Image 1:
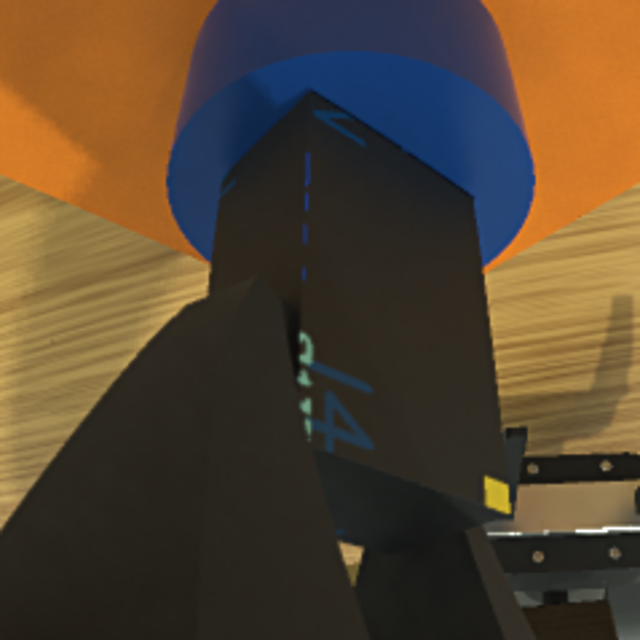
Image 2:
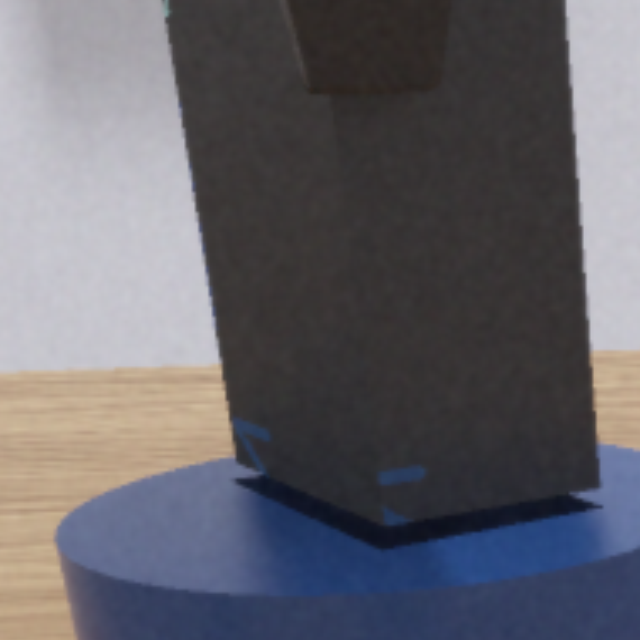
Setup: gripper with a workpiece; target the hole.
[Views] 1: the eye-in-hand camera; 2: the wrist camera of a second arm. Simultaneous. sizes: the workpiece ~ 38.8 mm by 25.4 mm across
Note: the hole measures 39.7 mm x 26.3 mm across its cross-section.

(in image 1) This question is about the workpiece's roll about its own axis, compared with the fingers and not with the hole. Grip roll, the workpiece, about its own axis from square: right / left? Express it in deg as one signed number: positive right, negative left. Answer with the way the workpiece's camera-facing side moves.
-19
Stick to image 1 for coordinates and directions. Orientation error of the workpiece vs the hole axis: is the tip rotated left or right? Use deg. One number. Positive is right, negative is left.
0
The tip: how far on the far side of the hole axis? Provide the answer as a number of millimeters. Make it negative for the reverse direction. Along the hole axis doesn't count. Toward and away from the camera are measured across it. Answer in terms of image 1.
-1.6
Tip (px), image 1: [349, 185]
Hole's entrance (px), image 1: [351, 185]
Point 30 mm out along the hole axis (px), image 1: [352, 318]
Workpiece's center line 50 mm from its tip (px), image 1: [352, 435]
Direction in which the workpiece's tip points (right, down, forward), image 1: [0.00, -0.90, 0.44]
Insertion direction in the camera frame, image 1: [0.00, -0.90, 0.43]
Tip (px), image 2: [413, 475]
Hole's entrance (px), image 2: [411, 493]
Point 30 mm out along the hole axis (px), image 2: [376, 209]
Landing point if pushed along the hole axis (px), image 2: [414, 490]
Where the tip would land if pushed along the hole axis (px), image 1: [349, 179]
